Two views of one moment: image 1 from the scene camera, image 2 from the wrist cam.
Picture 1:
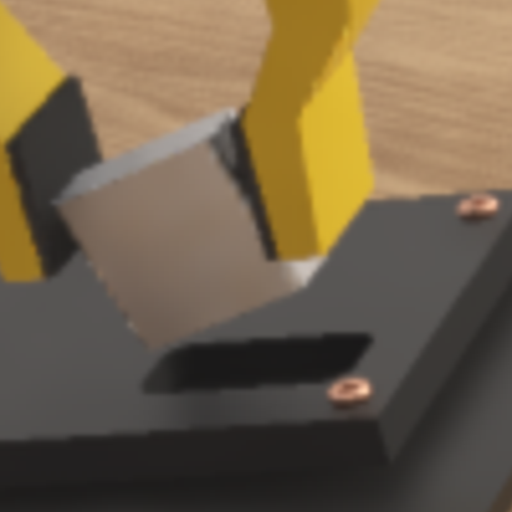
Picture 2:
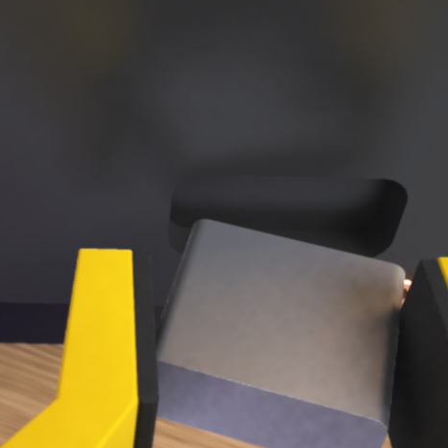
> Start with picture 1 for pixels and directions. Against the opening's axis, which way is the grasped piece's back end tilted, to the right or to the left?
left

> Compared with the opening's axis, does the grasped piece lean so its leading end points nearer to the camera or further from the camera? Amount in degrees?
nearer, 7.4°
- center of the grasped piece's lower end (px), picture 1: [235, 303]
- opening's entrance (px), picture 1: [256, 363]
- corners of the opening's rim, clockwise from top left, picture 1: [170, 344], [381, 329], [345, 382], [130, 396]
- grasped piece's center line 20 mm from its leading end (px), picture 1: [156, 179]
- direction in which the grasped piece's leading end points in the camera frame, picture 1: [0.46, 0.80, 0.37]
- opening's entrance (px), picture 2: [285, 219]
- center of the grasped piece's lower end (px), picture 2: [291, 269]
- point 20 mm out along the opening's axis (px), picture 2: [309, 333]
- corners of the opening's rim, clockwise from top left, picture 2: [174, 173], [415, 179], [386, 260], [164, 255]
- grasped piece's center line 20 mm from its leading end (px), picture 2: [263, 391]
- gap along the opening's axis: 9.2 mm
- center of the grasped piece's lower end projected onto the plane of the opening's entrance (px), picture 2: [281, 220]
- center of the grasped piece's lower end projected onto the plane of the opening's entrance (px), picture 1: [252, 364]
